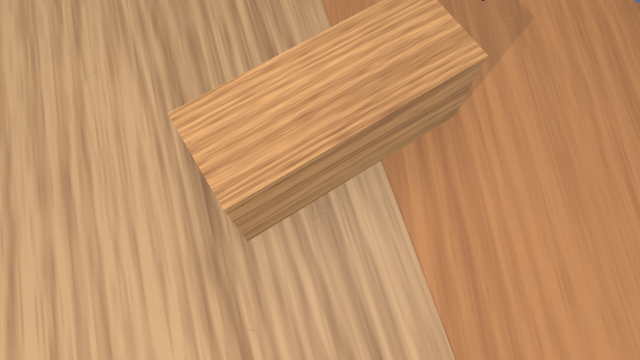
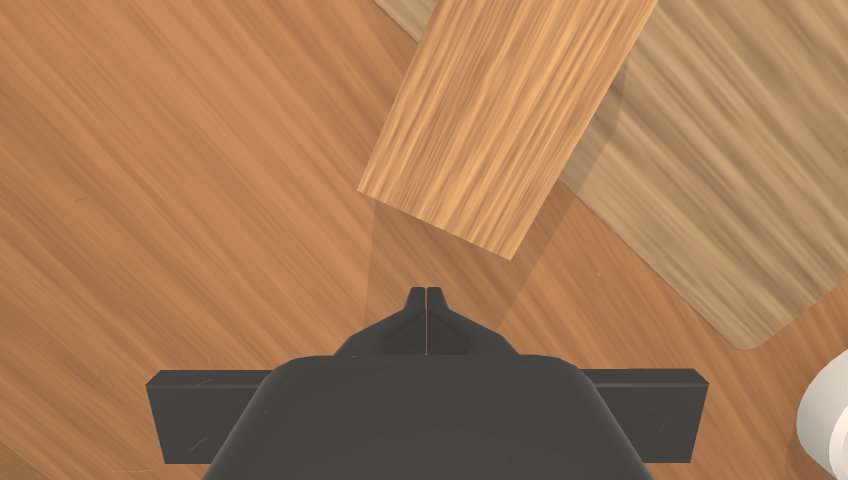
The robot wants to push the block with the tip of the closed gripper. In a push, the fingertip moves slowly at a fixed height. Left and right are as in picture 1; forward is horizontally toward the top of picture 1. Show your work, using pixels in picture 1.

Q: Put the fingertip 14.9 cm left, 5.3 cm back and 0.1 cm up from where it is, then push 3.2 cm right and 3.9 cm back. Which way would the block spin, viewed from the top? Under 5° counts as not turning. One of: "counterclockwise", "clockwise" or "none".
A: Center of mass: (330, 115)
Path: (172, 77) to (237, 154)
Looking along the push, its line passes 5.1 cm right of the center of mass.
Pushing on the right turns it counterclockwise.
Answer: counterclockwise
